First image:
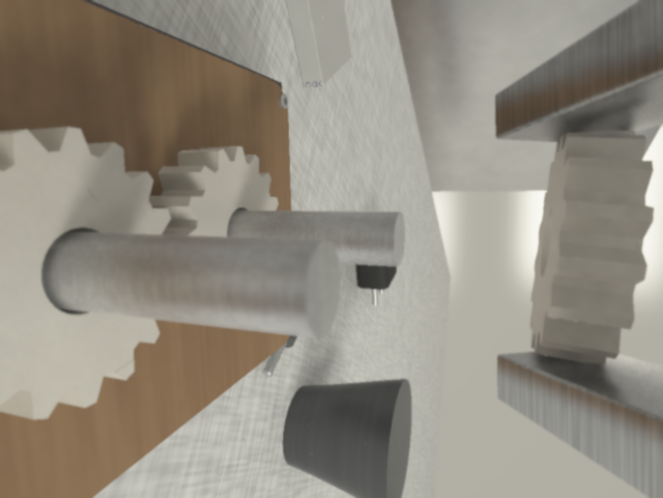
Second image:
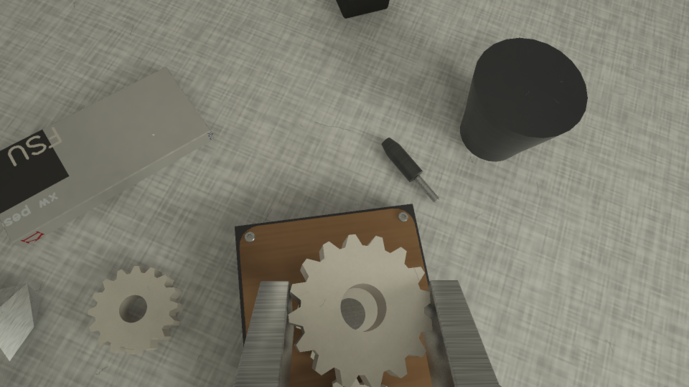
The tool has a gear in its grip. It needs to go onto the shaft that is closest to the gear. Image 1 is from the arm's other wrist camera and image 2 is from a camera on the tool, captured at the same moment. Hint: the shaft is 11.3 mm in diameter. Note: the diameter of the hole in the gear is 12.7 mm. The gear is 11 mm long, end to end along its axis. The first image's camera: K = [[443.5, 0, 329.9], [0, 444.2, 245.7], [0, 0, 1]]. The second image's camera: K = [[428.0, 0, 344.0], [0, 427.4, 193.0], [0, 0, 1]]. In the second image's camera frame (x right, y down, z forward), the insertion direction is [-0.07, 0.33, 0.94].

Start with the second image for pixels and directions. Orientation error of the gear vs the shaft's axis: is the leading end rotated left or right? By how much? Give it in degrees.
left, 4.8 degrees
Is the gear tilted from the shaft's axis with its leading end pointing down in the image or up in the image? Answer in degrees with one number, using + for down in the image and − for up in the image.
-0.3
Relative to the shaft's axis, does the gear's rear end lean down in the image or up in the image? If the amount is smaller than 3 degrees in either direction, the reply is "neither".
neither
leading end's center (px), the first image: [546, 242]
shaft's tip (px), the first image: [399, 239]
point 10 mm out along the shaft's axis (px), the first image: [449, 240]
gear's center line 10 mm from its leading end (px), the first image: [608, 249]
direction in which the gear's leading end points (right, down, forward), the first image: [-0.93, -0.12, 0.35]
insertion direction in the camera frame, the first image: [-0.94, -0.04, 0.34]
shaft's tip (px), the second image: [349, 314]
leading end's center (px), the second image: [356, 309]
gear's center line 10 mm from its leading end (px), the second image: [363, 307]
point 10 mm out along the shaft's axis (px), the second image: [351, 312]
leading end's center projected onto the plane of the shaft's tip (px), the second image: [349, 315]
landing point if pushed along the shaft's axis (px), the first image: [399, 238]
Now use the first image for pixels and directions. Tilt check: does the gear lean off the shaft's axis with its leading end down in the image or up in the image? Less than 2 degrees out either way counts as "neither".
up
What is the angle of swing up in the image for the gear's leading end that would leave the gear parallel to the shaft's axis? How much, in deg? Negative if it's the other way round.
-4.8
